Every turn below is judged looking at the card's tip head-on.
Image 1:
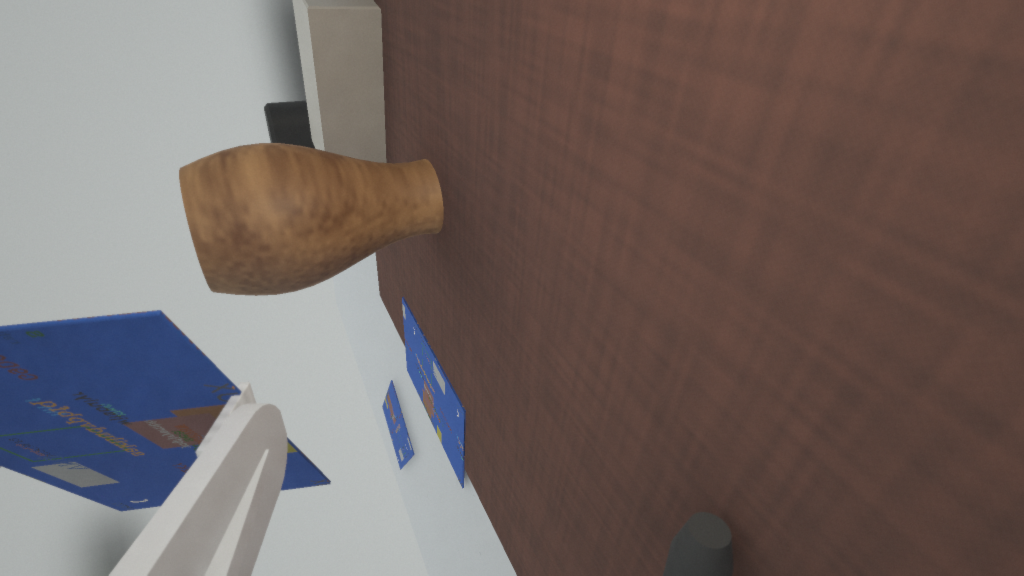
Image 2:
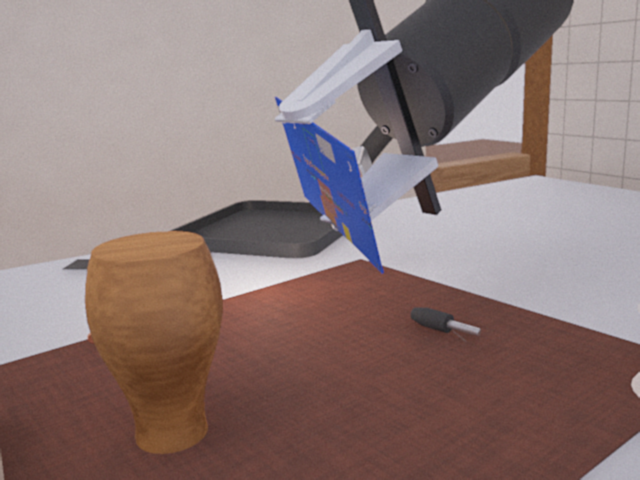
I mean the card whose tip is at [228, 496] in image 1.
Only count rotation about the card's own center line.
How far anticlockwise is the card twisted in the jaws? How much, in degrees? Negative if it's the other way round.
-7
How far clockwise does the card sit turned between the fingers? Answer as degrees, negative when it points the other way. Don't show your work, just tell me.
7
